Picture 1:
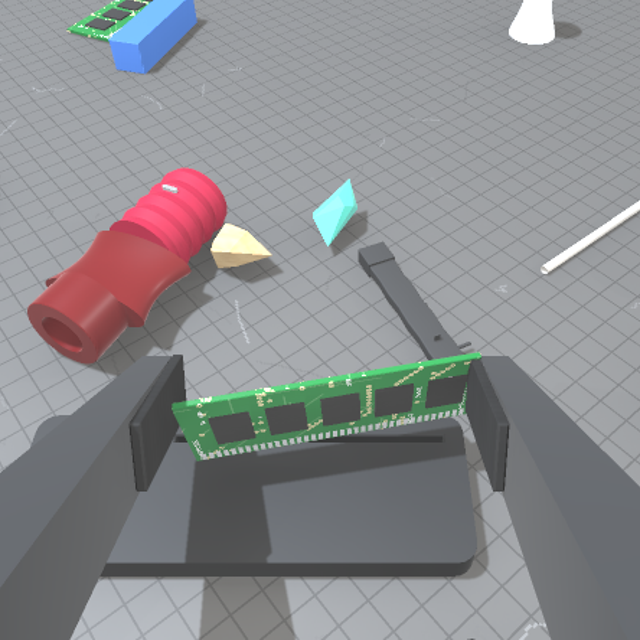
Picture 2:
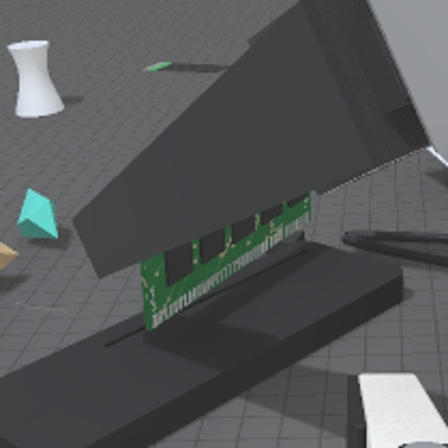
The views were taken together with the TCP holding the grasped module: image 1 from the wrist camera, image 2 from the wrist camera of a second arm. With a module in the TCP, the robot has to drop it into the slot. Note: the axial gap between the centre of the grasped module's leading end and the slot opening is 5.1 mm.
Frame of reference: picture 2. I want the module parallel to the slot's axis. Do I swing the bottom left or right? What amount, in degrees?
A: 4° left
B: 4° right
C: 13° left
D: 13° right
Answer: B

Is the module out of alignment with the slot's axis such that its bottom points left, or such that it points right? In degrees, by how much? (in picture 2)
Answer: left, 4°

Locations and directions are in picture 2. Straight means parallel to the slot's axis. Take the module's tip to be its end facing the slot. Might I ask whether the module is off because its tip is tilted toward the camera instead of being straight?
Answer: No

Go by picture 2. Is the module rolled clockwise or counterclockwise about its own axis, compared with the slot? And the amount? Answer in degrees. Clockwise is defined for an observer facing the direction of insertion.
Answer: counterclockwise, 10°

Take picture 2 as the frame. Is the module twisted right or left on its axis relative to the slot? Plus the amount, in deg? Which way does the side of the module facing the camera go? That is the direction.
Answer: right, 10°

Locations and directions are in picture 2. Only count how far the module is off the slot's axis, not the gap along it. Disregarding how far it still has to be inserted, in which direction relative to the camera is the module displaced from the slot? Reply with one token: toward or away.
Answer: away

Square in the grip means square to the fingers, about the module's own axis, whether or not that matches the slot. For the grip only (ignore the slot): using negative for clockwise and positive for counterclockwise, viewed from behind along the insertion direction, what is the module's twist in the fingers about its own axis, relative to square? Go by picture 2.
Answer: 10°

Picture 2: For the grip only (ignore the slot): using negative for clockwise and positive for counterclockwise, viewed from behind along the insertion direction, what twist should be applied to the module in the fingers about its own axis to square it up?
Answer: -10°

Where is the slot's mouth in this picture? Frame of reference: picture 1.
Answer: (309, 438)

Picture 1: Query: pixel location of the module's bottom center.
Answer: (334, 434)

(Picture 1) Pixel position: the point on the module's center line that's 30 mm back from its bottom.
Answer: (329, 381)

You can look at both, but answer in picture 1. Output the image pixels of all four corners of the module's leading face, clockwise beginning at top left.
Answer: (202, 454), (460, 410), (461, 415), (203, 460)

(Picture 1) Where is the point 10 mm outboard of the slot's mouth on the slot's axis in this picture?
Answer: (307, 418)

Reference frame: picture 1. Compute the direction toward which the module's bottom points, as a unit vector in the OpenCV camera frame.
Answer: [0.02, 0.59, 0.80]

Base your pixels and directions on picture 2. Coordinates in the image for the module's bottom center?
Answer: (236, 270)

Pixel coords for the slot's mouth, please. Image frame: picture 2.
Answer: (214, 293)

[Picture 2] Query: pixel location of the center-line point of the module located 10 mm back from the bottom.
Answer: (235, 239)

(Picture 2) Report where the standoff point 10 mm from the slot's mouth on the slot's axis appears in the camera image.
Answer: (210, 261)

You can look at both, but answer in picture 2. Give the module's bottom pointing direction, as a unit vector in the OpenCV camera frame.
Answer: [-0.01, 0.86, 0.51]

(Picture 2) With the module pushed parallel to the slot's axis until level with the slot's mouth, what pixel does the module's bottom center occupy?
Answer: (238, 286)

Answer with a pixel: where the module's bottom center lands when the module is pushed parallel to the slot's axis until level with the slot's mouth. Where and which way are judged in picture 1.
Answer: (334, 444)

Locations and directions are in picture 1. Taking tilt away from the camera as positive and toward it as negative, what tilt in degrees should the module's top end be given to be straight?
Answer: +7°

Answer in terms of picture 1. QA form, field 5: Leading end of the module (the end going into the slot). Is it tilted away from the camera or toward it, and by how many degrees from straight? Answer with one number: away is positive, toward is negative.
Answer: 7°
